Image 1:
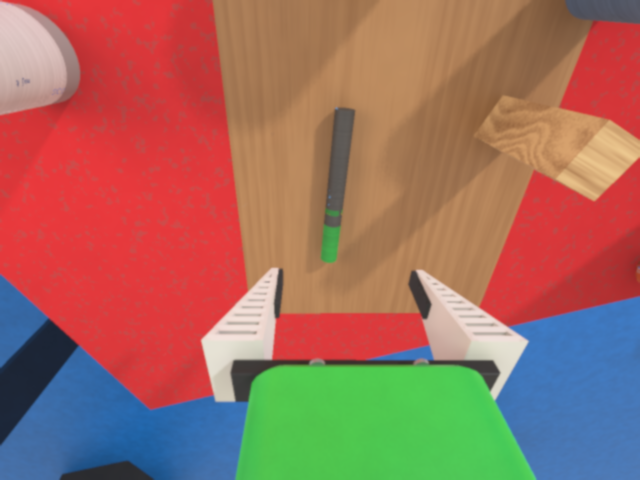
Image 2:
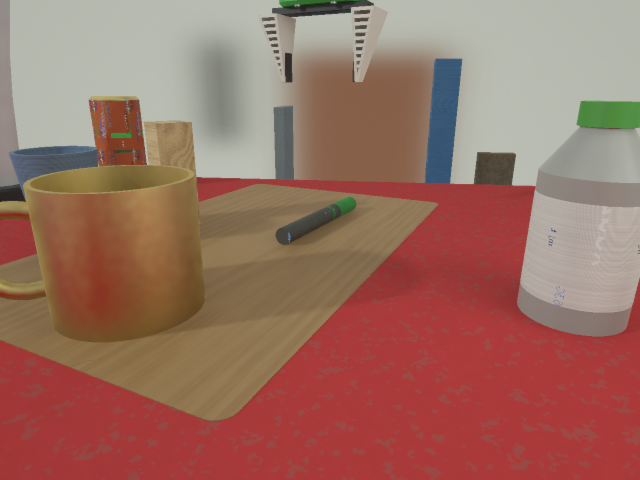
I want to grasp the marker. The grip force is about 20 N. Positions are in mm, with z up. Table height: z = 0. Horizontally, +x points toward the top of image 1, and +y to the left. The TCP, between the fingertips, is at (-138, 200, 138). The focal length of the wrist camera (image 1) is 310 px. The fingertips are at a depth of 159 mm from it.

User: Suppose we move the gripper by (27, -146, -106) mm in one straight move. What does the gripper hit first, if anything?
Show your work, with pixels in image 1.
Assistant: Path of the gripper's tip: (347, 276) to (522, 160)
Height above the table: 138 mm to 32 mm
After 118 mm, a finger hits the tall wooden block at (586, 196).
Answer: The tall wooden block

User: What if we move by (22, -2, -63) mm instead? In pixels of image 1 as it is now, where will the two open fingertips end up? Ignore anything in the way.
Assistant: (292, 188) and (391, 191)

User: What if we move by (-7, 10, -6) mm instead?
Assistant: (266, 278) and (387, 280)

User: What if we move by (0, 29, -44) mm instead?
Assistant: (241, 232) and (344, 234)

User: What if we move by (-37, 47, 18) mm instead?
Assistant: (194, 354) and (319, 355)
